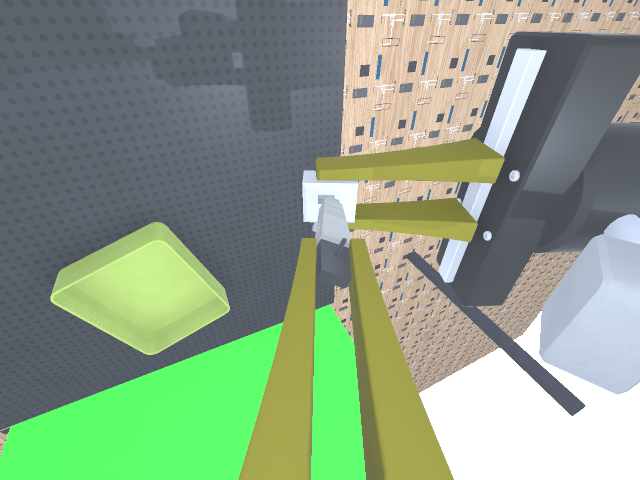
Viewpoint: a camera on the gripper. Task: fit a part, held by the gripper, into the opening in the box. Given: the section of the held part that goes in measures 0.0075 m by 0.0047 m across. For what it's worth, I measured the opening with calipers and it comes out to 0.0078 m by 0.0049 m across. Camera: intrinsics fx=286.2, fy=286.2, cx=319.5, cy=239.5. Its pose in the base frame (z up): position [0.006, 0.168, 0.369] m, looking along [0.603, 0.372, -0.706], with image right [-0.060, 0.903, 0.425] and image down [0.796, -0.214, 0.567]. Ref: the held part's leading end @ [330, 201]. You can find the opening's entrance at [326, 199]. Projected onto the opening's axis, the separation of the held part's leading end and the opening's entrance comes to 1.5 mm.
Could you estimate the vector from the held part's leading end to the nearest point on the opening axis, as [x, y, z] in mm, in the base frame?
[0.1, -1.8, -0.9]

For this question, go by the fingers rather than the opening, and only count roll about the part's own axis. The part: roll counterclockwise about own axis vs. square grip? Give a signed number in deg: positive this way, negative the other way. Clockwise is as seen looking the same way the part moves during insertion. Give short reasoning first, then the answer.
Across its tip, its midline runs from [323, 198] to [337, 203]
Square in the fingers, that would run from [322, 201] to [338, 201]
So it's rolled about 22° clockwise
=> -22

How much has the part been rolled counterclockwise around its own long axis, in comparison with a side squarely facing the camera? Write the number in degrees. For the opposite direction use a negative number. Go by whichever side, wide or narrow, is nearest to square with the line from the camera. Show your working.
Across its tip, its midline runs from [323, 198] to [337, 203]
Square to the camera, that would run from [322, 201] to [338, 200]
So it's rolled about 26° clockwise
=> -26

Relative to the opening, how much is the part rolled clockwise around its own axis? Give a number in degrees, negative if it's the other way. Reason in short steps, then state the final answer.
Across its tip, its midline runs from [323, 198] to [337, 203]
Matched to the opening, that would run from [322, 201] to [338, 201]
So it's rolled about 22° clockwise
=> +22

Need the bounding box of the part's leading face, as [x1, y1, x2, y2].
[321, 194, 339, 207]

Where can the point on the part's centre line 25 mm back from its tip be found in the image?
[331, 231]

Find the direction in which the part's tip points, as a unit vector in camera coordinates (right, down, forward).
[0.01, -0.60, 0.80]

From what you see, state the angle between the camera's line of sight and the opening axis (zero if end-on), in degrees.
29°

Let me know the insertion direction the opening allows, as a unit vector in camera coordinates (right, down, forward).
[0.01, -0.60, 0.80]

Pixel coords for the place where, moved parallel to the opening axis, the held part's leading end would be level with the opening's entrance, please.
[330, 199]
